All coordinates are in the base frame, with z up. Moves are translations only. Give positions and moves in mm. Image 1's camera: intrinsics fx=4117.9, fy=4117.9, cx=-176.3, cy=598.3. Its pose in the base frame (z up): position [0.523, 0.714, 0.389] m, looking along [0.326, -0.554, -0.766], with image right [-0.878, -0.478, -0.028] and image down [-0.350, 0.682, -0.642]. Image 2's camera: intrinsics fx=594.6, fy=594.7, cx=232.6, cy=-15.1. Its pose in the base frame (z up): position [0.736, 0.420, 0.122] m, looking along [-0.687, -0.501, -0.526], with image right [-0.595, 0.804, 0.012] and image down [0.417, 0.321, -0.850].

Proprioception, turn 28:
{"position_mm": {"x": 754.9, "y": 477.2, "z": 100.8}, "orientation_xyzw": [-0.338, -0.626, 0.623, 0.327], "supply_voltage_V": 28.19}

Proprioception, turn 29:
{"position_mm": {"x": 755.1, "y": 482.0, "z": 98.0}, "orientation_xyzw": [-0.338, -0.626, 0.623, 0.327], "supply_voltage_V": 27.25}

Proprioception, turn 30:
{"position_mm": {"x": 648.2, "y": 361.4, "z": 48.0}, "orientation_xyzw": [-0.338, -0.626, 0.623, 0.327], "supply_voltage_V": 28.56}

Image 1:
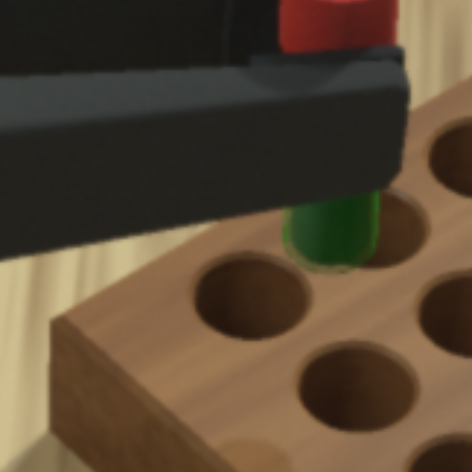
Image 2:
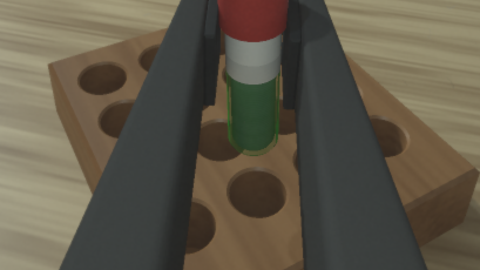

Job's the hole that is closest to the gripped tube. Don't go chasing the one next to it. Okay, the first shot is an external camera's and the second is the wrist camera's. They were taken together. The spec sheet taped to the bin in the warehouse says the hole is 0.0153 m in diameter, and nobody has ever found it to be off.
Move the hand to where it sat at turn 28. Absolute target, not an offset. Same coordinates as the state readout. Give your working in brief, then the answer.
Now at {"x": 648.2, "y": 361.4, "z": 48.0}
Move by {"x": 106.7, "y": 115.8, "z": 52.8}
x: 648.2 + 106.7 = 754.9
y: 361.4 + 115.8 = 477.2
z: 48.0 + 52.8 = 100.8
Final answer: {"x": 754.9, "y": 477.2, "z": 100.8}
